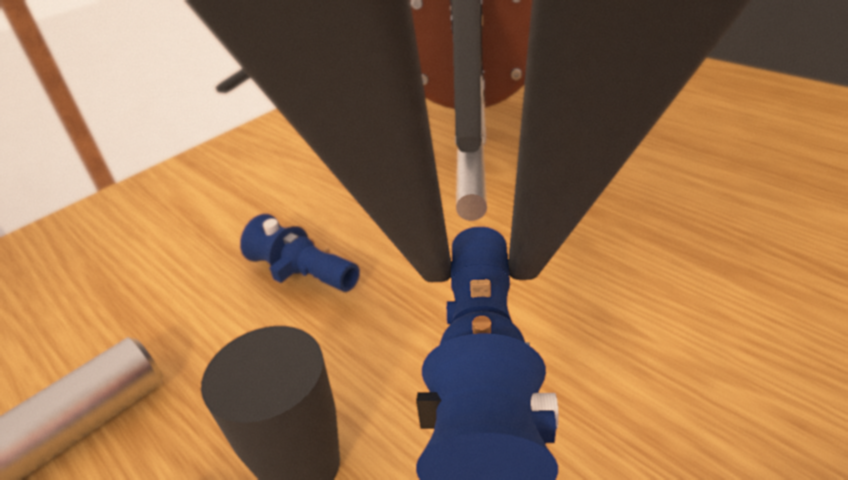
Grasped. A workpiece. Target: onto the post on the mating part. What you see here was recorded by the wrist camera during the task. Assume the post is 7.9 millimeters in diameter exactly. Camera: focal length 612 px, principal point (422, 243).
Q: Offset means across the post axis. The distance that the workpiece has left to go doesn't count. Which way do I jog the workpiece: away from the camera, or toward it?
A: away
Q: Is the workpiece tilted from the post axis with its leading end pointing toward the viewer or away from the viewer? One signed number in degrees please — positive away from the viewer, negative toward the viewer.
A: -7
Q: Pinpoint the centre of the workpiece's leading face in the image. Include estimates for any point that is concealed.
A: (479, 246)
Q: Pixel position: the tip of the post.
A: (471, 207)
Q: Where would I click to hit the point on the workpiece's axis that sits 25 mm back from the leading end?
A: (482, 334)
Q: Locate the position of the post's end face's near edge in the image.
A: (471, 194)
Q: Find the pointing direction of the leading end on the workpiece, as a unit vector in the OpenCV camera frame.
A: [0.05, -0.66, 0.75]
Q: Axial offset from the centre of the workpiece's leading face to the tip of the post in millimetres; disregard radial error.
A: 21 mm
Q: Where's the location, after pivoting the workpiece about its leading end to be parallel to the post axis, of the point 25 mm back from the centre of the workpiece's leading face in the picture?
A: (481, 322)
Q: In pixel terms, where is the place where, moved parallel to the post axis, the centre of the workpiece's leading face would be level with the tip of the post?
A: (477, 198)
